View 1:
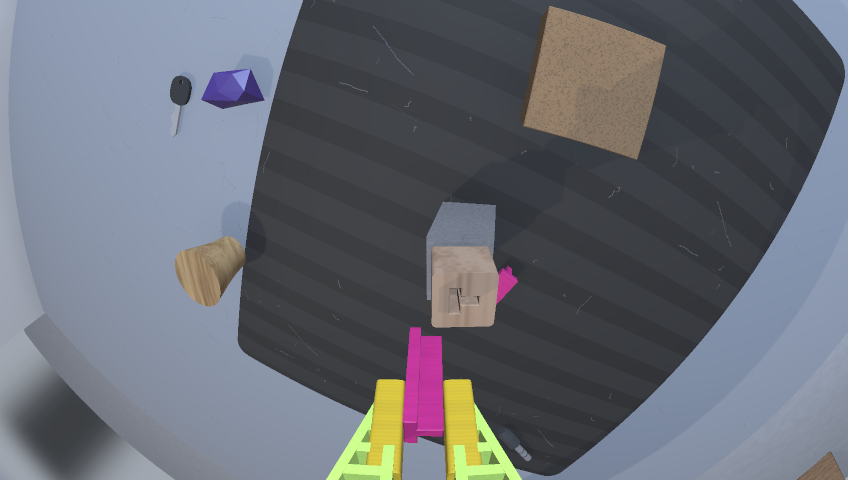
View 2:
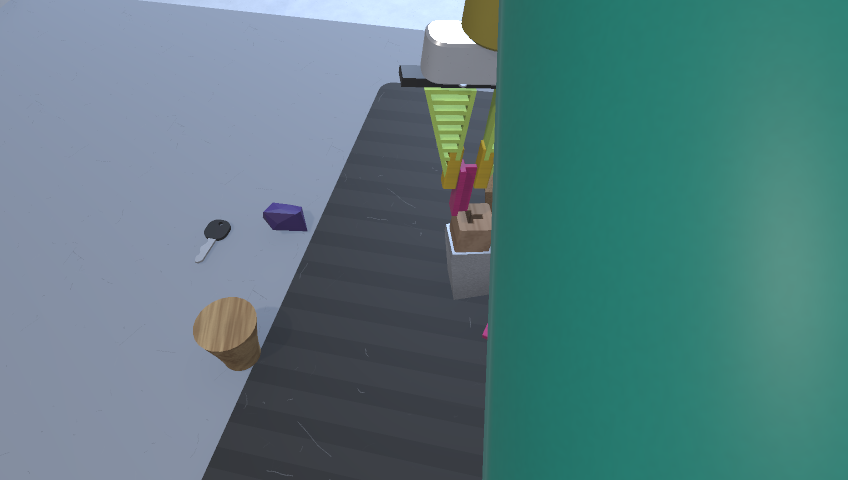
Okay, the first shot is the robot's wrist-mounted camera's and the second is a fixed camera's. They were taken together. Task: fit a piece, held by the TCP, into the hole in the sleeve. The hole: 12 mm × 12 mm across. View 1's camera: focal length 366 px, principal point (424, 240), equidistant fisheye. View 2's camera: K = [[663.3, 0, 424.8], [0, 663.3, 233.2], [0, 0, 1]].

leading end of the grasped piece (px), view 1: (425, 338)
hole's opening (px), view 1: (464, 301)
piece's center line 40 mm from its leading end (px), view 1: (423, 425)
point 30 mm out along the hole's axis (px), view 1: (472, 350)
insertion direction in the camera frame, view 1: [0.00, -0.41, 0.91]
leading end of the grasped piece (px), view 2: (458, 209)
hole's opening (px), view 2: (474, 216)
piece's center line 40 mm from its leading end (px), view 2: (467, 168)
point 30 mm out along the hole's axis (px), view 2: (482, 187)
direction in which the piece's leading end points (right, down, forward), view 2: [-0.11, 0.63, 0.77]
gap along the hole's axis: 15.1 mm
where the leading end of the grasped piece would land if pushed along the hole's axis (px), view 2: (455, 224)
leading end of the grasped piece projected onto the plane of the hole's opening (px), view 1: (425, 315)
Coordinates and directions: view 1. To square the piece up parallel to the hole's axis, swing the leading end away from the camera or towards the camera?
away
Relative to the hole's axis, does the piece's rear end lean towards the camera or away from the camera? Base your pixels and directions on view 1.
away
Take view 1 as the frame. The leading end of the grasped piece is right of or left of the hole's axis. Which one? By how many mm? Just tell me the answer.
left, 16.3 mm
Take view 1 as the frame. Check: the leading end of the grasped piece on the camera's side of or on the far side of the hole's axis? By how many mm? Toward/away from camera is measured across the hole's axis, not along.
far side, 5.4 mm
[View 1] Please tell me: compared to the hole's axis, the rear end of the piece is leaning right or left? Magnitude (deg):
left, 1.4°
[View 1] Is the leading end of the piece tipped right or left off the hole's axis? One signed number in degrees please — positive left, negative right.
-1.4
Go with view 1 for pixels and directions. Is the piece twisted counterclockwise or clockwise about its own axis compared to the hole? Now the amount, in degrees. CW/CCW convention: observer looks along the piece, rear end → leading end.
clockwise, 0.3°
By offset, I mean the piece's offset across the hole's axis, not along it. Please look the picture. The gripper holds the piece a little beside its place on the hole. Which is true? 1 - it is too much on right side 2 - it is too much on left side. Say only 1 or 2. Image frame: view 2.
2
